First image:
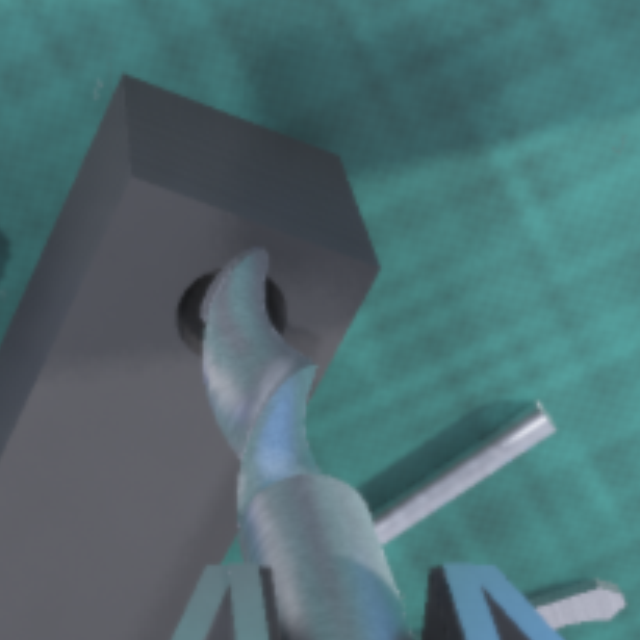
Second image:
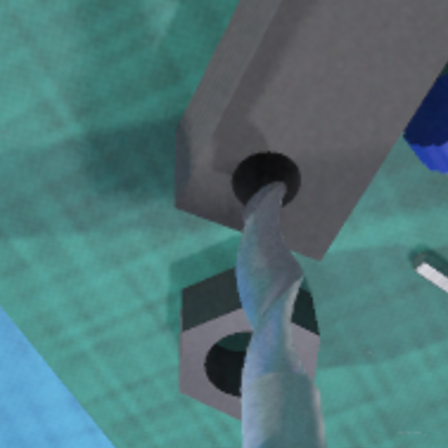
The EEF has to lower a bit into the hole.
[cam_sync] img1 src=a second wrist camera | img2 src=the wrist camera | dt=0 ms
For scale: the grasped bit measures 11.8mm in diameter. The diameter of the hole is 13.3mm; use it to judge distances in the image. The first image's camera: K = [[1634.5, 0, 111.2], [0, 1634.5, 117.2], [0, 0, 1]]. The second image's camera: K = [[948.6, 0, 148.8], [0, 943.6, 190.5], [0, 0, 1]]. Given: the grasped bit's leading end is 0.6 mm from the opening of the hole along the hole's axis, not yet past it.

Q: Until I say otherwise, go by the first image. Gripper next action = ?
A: Swing the bit's back end 2.2° left and 3.6° farther from the camera, pivoting on its leading end. Shift the bit 1.0 mm left and 4.2 mm farther from the camera. Then slide it straight in.

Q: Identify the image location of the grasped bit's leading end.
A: [235, 286]

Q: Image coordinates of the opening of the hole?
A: [231, 316]

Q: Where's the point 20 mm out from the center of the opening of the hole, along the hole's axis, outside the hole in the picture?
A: [248, 410]

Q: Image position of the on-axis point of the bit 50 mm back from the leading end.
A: [303, 527]

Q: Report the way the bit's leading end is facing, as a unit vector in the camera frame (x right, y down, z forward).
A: [-0.05, -0.33, 0.94]

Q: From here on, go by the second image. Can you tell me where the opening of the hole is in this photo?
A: [266, 181]

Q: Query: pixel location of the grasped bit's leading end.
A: [264, 202]

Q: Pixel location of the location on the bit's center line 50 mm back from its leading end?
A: [280, 395]

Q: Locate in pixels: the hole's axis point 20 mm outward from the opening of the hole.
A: [275, 239]

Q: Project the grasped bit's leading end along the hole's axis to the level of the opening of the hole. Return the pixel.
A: [263, 201]

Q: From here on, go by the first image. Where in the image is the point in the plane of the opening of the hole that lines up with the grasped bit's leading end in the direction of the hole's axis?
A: [234, 284]

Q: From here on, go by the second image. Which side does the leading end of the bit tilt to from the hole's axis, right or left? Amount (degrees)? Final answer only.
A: Right, 2.2°

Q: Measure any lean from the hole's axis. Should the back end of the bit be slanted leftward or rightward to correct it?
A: It should be slanted rightward.

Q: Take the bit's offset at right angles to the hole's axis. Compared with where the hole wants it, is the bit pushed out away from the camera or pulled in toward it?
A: Pushed out

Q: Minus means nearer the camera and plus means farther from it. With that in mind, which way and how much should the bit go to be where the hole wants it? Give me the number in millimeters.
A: -4.2 mm
